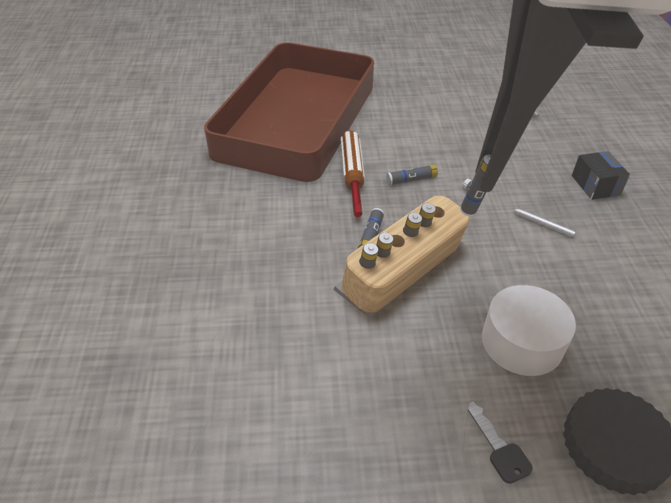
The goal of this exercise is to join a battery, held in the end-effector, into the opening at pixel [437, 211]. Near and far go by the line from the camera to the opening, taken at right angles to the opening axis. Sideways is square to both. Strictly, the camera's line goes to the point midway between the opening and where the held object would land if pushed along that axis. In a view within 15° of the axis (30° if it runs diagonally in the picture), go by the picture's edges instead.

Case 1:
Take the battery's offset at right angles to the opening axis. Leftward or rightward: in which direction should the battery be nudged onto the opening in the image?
Leftward
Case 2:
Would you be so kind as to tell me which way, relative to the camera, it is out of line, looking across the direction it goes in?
Toward the camera
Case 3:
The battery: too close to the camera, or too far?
Too close
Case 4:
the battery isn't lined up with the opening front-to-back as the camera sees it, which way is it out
forward, toward the camera
